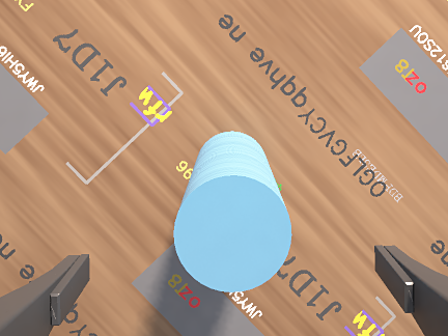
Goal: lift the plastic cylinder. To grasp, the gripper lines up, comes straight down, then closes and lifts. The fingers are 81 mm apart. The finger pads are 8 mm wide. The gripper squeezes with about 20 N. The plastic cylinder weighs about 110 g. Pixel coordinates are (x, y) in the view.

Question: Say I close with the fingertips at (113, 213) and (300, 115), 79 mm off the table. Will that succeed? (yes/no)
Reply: no
